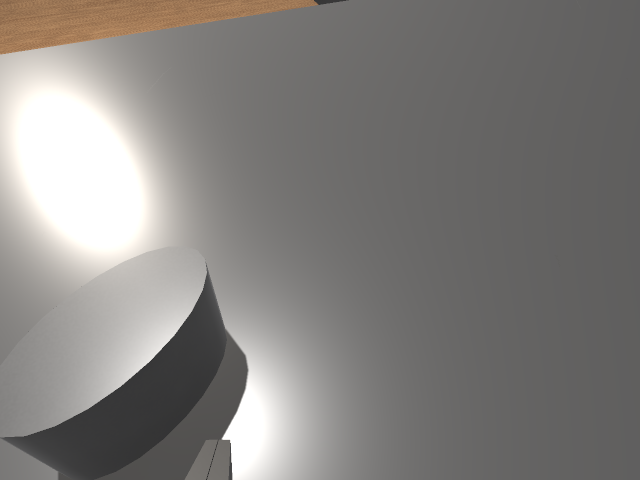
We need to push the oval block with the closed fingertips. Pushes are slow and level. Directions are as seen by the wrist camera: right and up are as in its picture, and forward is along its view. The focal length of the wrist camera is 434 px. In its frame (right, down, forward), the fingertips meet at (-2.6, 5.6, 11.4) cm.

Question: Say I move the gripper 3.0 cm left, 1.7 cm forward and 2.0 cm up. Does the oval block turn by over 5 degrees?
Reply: No
